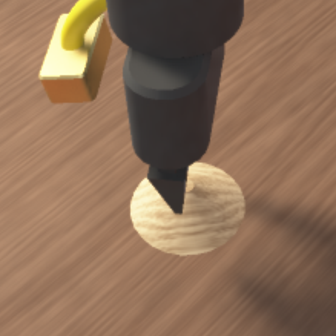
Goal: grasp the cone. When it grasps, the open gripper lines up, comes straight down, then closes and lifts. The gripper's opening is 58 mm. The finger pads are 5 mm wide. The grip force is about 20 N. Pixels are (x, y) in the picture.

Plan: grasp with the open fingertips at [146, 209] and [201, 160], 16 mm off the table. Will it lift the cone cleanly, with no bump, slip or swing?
No.
